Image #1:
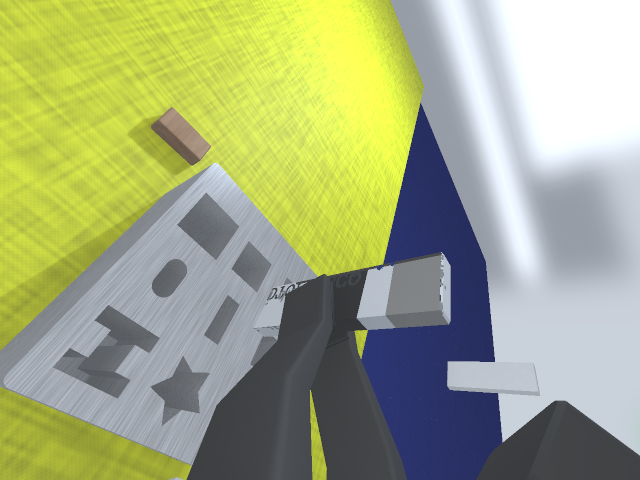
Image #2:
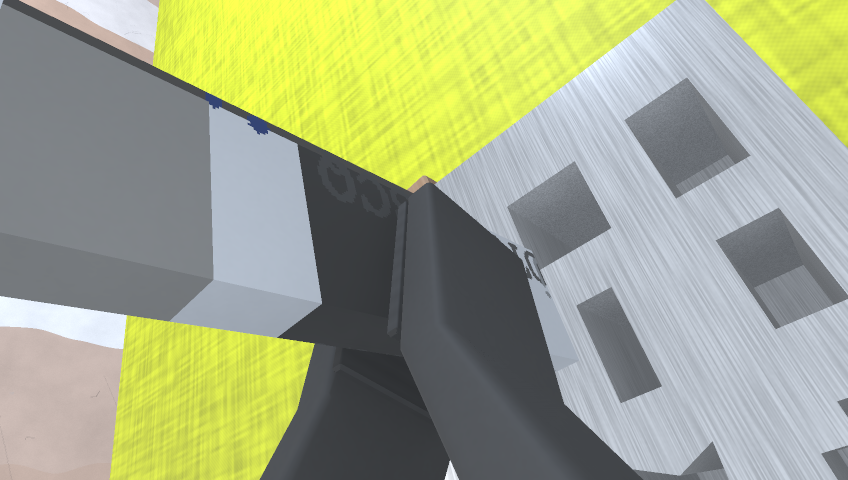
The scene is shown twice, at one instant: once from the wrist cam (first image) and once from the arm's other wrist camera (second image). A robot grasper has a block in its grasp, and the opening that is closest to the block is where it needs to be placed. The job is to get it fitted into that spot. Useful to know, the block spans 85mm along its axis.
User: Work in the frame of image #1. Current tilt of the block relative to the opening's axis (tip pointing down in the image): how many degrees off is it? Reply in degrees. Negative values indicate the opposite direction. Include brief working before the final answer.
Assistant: Tip at (268, 311)
50 mm back along its center line: (353, 299)
If it were straight, that would be at (356, 300)
The difference has a component of 1.9 px up in the image
At about 2.62 px/mm, that's 1.9 / 2.62 = 0.7 mm
Its back end leans asin(0.7 / 50) = 1° that way, so its tip points down in the image
Final answer: 1
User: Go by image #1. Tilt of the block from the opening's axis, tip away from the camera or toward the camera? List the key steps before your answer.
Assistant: If it were straight, the block would be seen about 43° from end-on
It's seen about 41° from end-on
Its back end leans 43 - 41 = 2° toward the camera, so its tip points away from the camera
Final answer: Away
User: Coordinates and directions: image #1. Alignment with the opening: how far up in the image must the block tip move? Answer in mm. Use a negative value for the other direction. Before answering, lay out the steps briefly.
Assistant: Tip at (268, 311), opening at (222, 318)
Gap along the axis ≈ 36.4 mm
Pushed straight in, it lands at (223, 316)
Its miss has a component of 2.4 px up in the image
Scale that way ≈ 1.84 px/mm
Offset = 2.4 / 1.84 = 1.3 mm
Final answer: -1.3
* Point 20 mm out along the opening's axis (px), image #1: (246, 316)
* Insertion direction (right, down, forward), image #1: [-0.79, 0.22, 0.58]
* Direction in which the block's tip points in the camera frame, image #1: [-0.77, 0.24, 0.59]
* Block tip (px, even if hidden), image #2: (539, 312)
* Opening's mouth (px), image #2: (615, 342)
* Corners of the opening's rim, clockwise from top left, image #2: (576, 305), (611, 286), (662, 386), (620, 403)
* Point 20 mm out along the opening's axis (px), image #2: (580, 329)
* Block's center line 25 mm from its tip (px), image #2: (458, 285)
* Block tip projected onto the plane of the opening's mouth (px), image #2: (611, 339)
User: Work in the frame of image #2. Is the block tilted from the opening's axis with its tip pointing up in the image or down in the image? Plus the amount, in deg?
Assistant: 1 deg up
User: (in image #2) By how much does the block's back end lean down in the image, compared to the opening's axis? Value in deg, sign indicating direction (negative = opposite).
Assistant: 1
